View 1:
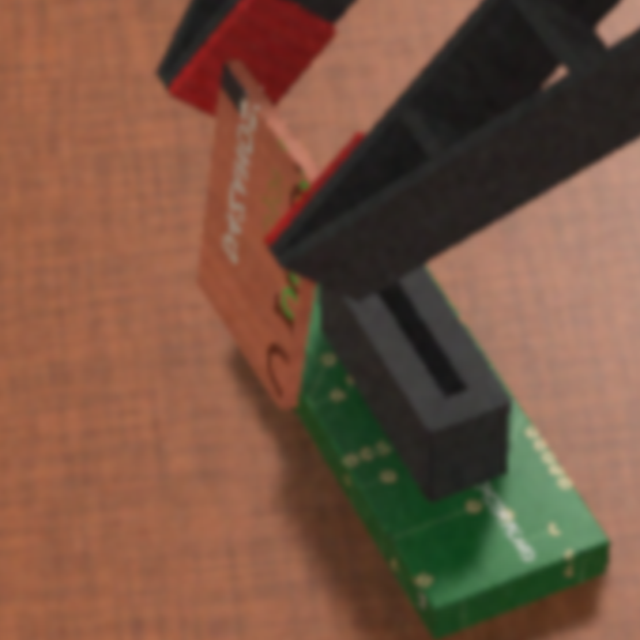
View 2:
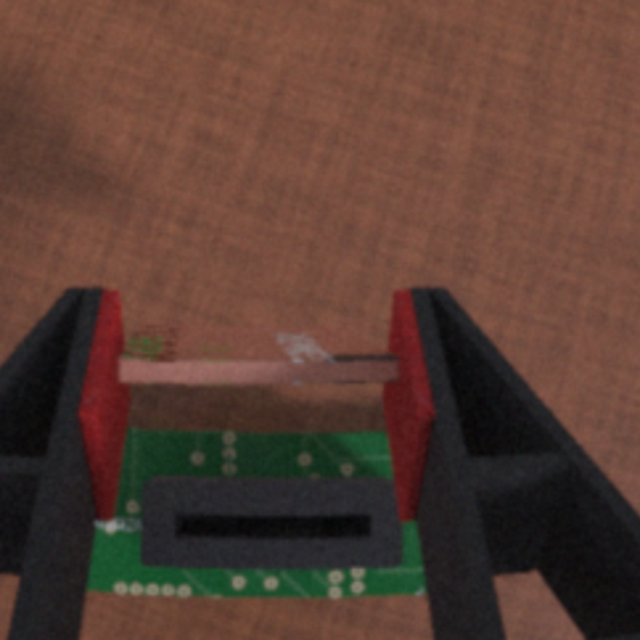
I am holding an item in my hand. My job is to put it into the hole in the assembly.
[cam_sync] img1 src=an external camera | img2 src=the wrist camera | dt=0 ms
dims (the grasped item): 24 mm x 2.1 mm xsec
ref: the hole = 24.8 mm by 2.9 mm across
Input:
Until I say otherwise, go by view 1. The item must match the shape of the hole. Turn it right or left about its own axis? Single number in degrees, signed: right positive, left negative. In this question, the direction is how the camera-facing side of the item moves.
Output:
-1
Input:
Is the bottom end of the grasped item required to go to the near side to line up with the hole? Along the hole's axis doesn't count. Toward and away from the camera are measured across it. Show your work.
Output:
Leading end at [245, 344], hole at [412, 325]
Gap along the axis ≈ 12.1 mm
Pushed straight in, it lands at [250, 411]
Its miss has a component of 79.8 px to the near side
Scale that way ≈ 6.11 px/mm
Offset = 79.8 / 6.11 = 13.1 mm
=> no
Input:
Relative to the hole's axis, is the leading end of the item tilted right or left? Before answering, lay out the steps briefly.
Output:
Leading end at [245, 344]
30 mm back along its center line: [274, 136]
If it were straight, that would be at [231, 160]
The difference has a component of 42.6 px right
At about 9.06 px/mm, that's 42.6 / 9.06 = 4.7 mm
Its back end leans asin(4.7 / 30) = 9° that way, so its leading end points left
=> left
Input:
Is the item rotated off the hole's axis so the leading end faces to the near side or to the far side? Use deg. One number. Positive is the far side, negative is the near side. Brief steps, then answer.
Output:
If it were straight, the item would be seen about 42° from end-on
It's seen about 50° from end-on
Its back end leans 50 - 42 = 8° to the far side, so its leading end points to the near side
=> -8
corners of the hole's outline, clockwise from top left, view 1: [359, 263], [380, 255], [467, 389], [445, 397]
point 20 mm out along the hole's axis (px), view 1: [412, 210]
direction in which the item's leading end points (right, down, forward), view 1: [-0.12, 0.66, 0.74]
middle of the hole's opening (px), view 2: [272, 526]
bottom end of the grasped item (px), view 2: [242, 334]
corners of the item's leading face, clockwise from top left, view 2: [140, 324], [344, 325], [343, 342], [140, 342]
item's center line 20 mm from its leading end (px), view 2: [252, 355]
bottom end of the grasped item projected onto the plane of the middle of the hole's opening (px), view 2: [244, 344]
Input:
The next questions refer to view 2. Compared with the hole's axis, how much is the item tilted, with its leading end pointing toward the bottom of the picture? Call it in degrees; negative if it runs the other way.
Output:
-11
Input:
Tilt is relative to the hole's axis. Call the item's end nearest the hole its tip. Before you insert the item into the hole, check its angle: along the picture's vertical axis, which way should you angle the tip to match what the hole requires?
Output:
Down
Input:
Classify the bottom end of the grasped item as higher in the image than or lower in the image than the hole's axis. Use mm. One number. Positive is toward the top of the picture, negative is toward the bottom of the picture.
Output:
24.0
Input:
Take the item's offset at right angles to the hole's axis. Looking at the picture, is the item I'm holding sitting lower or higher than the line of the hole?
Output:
higher
